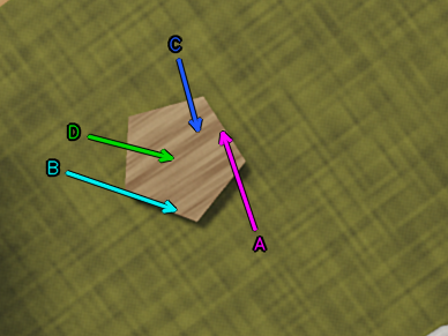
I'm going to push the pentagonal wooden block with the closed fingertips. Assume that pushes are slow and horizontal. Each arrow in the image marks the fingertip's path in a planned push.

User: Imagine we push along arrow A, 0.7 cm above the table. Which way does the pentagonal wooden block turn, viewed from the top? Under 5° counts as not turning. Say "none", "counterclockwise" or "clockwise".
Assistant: counterclockwise

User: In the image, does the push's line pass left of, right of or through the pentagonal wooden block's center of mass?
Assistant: Right of it

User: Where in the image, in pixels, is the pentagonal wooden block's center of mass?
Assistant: [179, 158]

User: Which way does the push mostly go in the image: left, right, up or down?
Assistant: up
